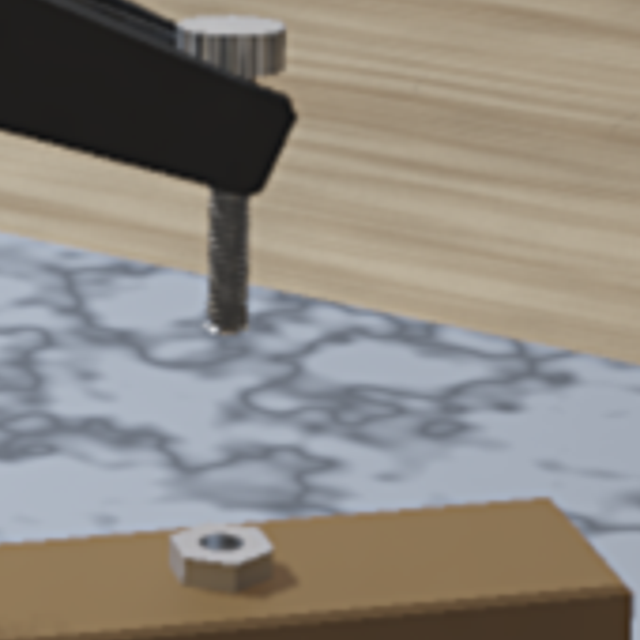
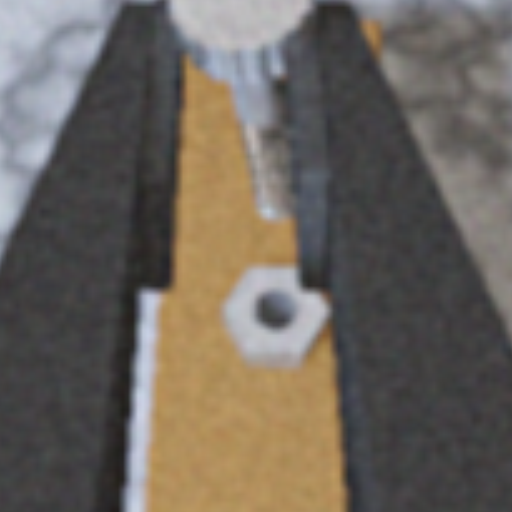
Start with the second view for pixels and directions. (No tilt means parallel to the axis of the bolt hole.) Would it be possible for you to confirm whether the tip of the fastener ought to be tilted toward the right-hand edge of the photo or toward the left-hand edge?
It ought to be tilted toward the left-hand edge.
